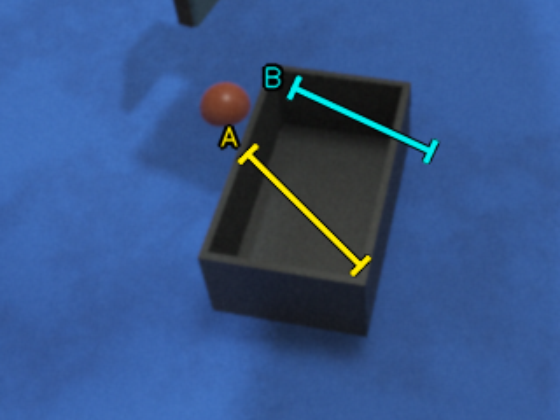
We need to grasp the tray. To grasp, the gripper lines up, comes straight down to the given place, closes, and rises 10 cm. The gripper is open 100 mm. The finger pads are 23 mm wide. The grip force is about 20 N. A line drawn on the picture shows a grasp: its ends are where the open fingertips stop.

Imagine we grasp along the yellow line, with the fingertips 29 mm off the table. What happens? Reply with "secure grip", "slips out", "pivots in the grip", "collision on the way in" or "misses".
collision on the way in
